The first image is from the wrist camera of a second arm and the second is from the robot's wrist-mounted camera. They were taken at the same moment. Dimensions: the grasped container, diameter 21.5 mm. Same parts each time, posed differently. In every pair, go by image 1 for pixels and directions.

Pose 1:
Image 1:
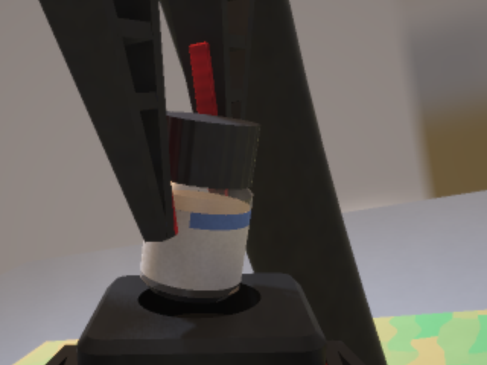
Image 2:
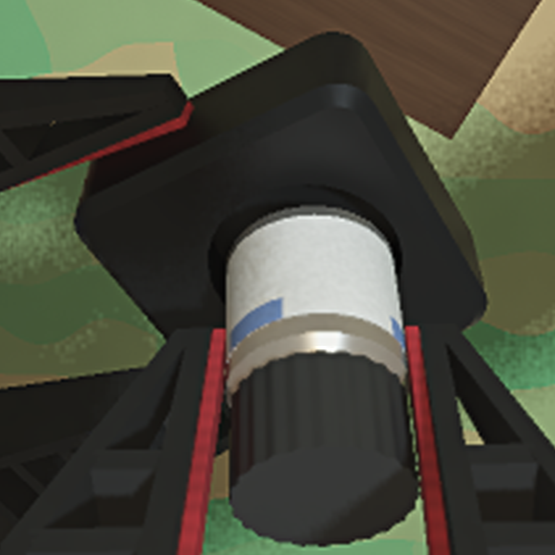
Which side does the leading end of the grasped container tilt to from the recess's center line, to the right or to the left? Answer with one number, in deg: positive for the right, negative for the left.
-8
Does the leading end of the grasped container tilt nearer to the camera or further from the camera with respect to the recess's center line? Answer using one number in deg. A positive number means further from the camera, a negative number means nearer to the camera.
3
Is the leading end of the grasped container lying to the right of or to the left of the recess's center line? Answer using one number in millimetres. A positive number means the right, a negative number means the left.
-2
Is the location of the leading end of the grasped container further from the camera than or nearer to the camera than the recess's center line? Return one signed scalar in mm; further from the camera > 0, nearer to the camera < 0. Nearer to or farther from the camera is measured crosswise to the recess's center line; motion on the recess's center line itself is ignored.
2
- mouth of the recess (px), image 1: (199, 296)
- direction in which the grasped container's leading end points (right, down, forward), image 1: [-0.12, 0.95, 0.30]

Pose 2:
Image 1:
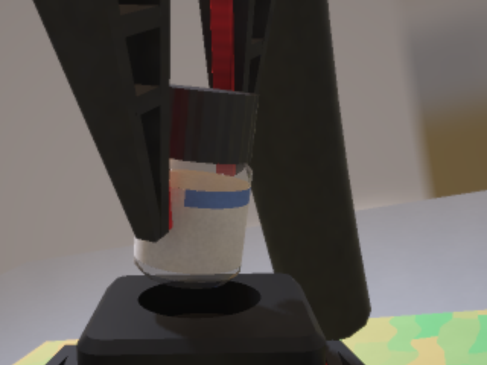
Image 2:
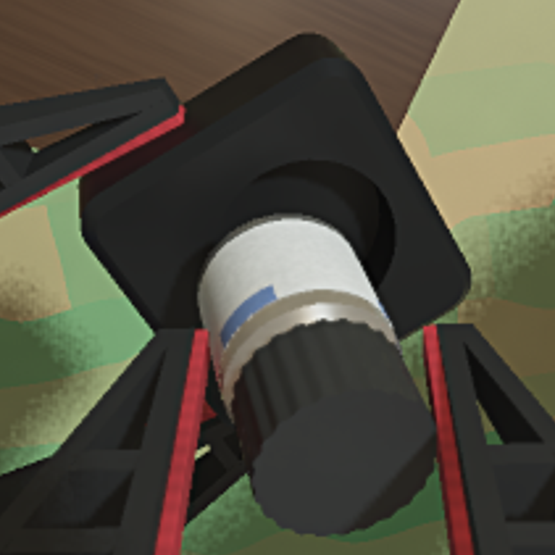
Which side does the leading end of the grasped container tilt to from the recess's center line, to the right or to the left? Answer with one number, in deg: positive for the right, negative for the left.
-7
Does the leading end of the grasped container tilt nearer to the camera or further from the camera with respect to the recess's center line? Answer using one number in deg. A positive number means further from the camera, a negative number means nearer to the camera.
3
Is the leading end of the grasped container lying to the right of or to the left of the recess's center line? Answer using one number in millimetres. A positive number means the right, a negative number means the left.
-3
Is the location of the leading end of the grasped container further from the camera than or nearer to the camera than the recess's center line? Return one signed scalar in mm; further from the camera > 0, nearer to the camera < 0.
-5
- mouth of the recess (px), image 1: (199, 296)
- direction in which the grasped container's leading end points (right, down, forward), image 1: [-0.10, 0.95, 0.30]

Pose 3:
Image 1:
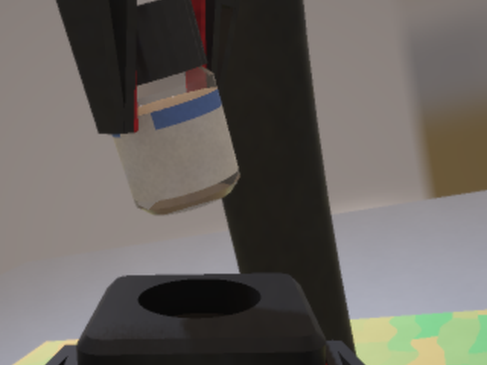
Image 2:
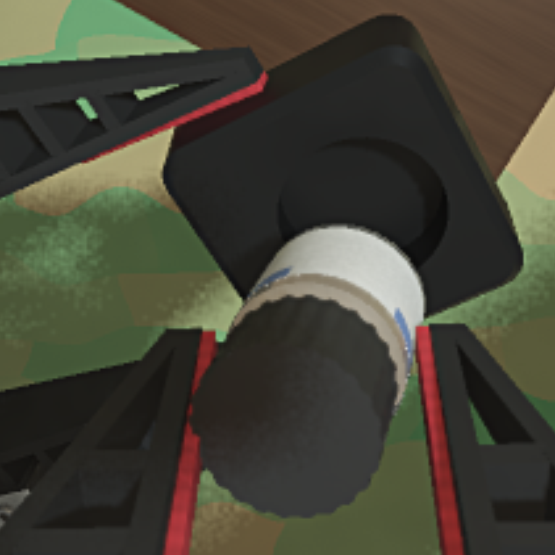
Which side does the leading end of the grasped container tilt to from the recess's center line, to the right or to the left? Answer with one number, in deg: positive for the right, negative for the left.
15
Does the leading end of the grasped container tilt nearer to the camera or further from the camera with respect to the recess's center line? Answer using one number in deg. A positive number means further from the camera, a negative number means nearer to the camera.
5
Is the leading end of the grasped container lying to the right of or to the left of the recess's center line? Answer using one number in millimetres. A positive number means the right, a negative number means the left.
-1
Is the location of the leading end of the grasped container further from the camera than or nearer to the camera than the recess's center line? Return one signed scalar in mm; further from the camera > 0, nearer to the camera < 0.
-3
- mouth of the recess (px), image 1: (199, 296)
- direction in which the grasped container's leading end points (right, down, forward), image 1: [0.27, 0.90, 0.34]

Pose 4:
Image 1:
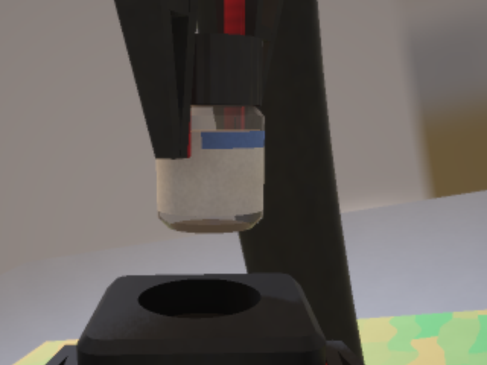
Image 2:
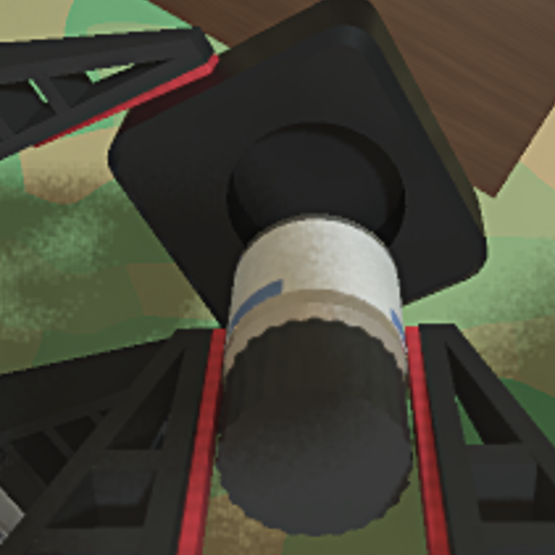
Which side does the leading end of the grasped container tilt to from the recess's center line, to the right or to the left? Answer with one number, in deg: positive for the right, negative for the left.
-1
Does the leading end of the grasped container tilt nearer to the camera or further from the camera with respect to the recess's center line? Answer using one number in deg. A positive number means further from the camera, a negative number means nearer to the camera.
-2
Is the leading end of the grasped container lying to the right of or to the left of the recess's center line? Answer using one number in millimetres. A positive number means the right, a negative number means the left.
3
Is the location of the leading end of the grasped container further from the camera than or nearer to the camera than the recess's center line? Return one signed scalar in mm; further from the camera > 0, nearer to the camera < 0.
-1
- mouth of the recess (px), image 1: (199, 296)
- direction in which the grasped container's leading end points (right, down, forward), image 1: [0.00, 0.97, 0.23]
